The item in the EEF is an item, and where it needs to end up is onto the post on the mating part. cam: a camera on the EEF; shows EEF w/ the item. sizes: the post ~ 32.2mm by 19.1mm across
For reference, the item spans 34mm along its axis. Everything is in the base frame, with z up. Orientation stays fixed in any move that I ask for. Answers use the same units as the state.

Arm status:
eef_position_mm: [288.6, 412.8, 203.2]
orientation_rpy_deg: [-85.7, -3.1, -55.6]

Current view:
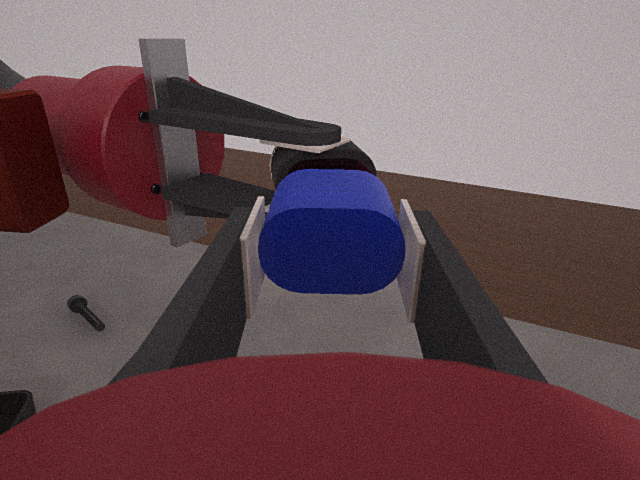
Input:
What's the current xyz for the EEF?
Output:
[288.6, 412.8, 203.2]
